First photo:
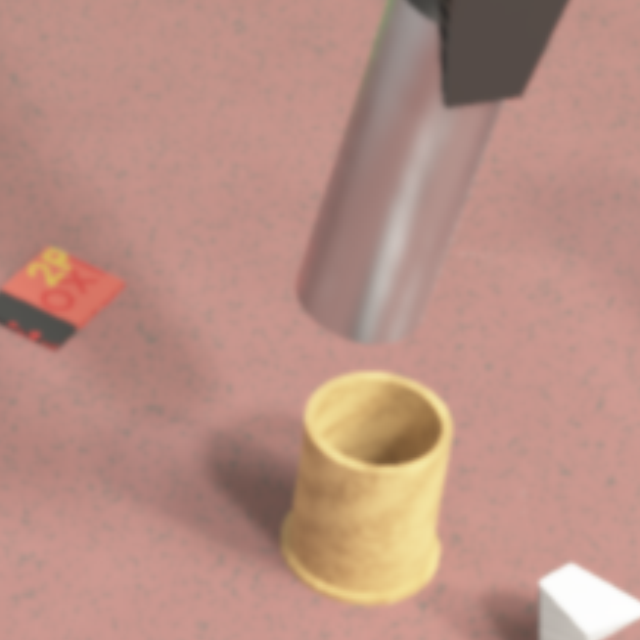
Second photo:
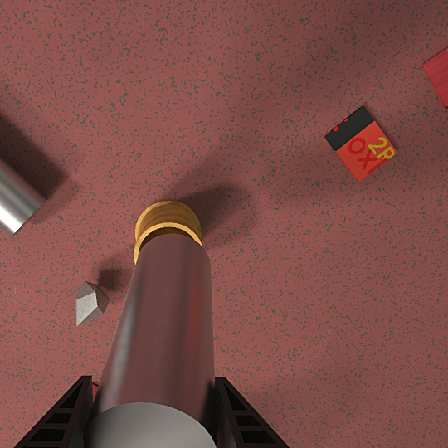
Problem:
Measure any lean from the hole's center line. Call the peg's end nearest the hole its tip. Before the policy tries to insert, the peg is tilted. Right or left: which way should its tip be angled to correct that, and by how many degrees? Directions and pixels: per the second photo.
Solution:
Left, 5 degrees
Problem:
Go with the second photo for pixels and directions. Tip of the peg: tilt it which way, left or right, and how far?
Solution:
5° to the left
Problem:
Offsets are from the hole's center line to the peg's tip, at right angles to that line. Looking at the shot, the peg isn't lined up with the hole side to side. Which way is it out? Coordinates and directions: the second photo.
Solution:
Right
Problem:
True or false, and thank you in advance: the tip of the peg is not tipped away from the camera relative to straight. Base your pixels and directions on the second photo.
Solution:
True
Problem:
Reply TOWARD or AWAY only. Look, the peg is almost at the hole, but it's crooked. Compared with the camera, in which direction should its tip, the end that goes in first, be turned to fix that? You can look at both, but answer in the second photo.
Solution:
AWAY
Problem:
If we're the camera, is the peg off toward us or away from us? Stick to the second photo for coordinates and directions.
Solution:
toward us
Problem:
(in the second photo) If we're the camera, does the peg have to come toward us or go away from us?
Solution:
away from us
